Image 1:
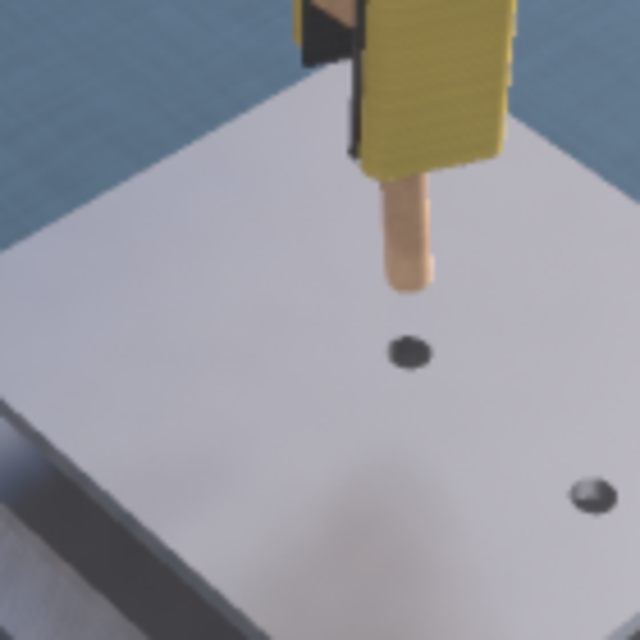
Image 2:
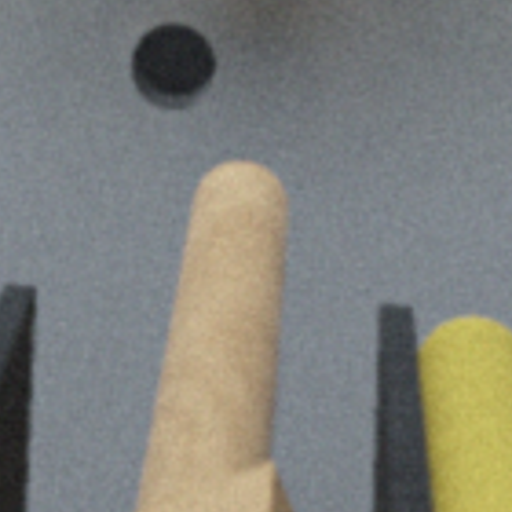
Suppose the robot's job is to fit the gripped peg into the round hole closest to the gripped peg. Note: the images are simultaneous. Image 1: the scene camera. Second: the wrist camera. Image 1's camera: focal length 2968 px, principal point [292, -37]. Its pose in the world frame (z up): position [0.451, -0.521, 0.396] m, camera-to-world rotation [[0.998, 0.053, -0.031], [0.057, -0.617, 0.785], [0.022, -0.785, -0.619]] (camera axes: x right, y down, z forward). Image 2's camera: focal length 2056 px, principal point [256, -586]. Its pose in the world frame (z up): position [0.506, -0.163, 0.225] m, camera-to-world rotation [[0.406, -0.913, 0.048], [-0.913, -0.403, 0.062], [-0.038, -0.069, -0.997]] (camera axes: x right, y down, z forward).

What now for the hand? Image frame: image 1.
Swing the gripped peg's rear end 4.5° right, pivoting on its tip. Move the gripped peg 1.0 mm right and 8.6 mm away from the camera. Then slide it straight in.
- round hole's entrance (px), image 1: [409, 352]
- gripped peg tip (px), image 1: [408, 276]
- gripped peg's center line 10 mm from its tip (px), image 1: [406, 232]
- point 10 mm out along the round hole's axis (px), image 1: [412, 310]
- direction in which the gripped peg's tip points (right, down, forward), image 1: [0.06, 0.77, 0.64]
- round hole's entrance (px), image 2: [173, 66]
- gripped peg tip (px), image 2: [241, 209]
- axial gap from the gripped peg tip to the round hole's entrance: 26.1 mm
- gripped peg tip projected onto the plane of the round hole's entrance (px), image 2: [254, 118]
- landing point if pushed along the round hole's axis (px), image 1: [401, 389]

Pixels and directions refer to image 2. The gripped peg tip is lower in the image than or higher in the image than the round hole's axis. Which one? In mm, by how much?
4.5 mm lower
